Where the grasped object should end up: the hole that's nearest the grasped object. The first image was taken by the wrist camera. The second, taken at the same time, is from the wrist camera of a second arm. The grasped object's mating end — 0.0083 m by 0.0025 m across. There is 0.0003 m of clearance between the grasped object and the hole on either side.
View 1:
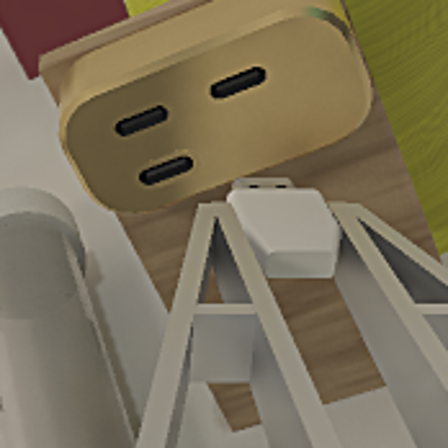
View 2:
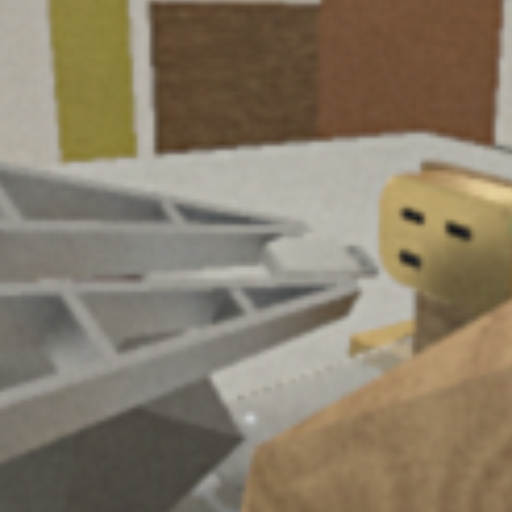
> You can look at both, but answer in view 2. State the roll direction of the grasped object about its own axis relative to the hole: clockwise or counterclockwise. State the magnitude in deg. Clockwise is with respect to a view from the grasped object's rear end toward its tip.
Clockwise, 27°
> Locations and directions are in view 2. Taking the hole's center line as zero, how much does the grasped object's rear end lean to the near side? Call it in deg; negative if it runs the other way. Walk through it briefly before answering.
Tip at x=367, y=260
20 mm back along its center line: x=290, y=264
If it were straight, that would be at x=281, y=274
The difference has a component of 9.3 px to the near side
At about 2.76 px/mm, that's 9.3 / 2.76 = 3.4 mm
Its rear end leans asin(3.4 / 20) = 10° that way, so its tip points to the far side
Final answer: 10
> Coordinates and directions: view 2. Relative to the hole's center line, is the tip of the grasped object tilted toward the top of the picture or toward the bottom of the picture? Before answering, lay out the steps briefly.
Tip at x=367, y=260
20 mm back along its center line: x=290, y=264
If it were straight, that would be at x=281, y=274
The difference has a component of 8.5 px toward the top of the picture
At about 5.41 px/mm, that's 8.5 / 5.41 = 1.6 mm
Its rear end leans asin(1.6 / 20) = 5° that way, so its tip points toward the bottom of the picture
Final answer: Down
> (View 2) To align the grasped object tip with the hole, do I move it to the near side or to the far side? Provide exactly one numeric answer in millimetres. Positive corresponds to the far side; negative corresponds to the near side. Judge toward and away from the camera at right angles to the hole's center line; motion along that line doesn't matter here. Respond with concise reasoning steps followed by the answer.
View 2: tip at x=367, y=260, hole at x=458, y=231
View 1: tip at x=262, y=185, hole at x=237, y=83
Let g be the gap along the axis, d the offset away from view 2's camera, and s the offset downward in view 2
s ≈ 3.1 mm
In view 2 it looks 18.8 mm out along the axis: 0.77 g + 0.64 d - 0.01 s = 18.8
In view 1 it looks 0.7 mm across the axis (right is positive): -0.87 d + 0.49 s = 0.7
Solving: g = 23.7 mm, d = 0.9 mm
Final answer: -0.9
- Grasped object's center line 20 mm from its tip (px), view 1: x=293, y=249
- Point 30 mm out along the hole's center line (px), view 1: x=258, y=193
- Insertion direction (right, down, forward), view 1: [0.06, -0.59, 0.81]
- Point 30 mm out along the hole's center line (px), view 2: x=341, y=248
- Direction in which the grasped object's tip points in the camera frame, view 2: [0.68, -0.14, 0.72]
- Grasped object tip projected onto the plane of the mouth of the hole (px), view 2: x=457, y=246
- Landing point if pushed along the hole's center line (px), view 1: x=245, y=100
